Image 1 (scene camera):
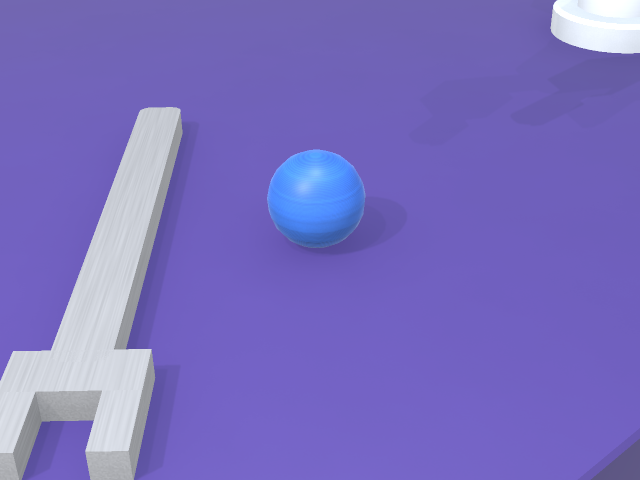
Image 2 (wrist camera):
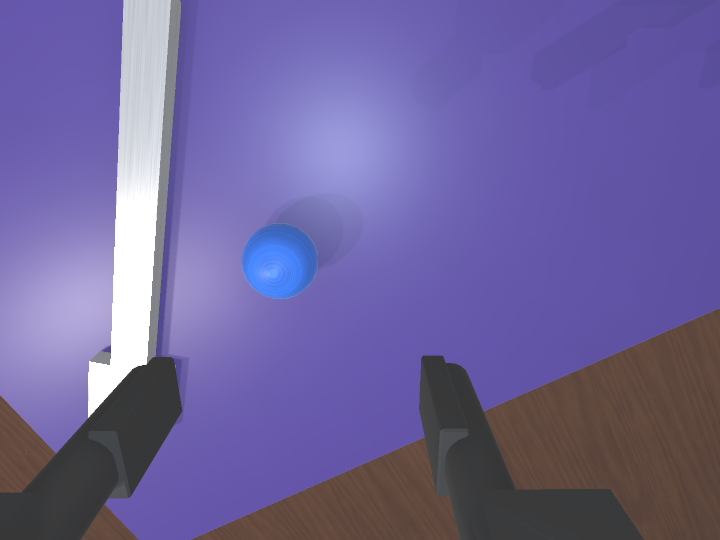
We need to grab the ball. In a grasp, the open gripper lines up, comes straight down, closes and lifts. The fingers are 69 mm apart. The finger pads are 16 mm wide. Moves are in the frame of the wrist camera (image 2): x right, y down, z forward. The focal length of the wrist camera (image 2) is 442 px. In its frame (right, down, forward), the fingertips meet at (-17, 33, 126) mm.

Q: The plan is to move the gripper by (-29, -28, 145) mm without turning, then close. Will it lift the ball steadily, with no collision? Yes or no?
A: Yes
